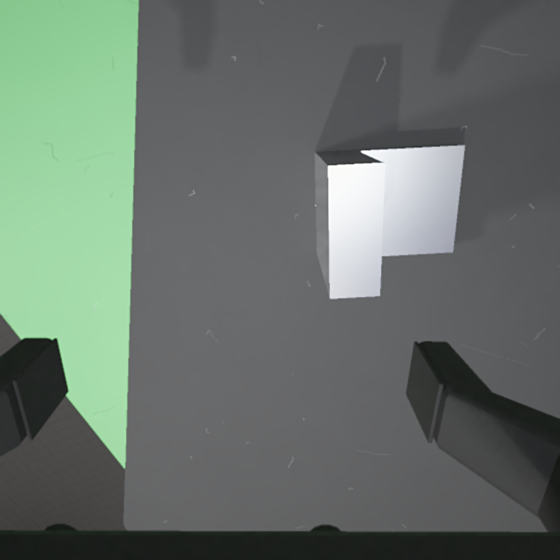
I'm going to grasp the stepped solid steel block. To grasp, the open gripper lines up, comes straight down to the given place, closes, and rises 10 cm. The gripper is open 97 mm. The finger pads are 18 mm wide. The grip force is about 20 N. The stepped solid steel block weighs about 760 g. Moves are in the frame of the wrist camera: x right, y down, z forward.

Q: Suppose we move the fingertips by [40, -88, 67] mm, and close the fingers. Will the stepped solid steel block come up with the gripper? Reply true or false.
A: false

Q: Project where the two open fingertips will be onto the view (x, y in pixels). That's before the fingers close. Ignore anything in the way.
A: [233, 133] and [452, 137]

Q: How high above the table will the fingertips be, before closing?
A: 25 mm

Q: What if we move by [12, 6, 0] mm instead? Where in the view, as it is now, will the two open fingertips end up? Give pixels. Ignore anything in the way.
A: [105, 385] and [451, 388]

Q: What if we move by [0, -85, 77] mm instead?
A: [150, 147] and [357, 151]

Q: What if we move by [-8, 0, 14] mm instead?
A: [60, 356] and [370, 358]

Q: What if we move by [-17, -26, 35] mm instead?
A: [68, 274] and [334, 277]

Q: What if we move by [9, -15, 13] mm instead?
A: [114, 309] and [423, 312]

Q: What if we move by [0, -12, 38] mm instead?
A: [117, 311] and [377, 314]

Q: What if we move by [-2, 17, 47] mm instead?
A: [121, 383] and [365, 385]
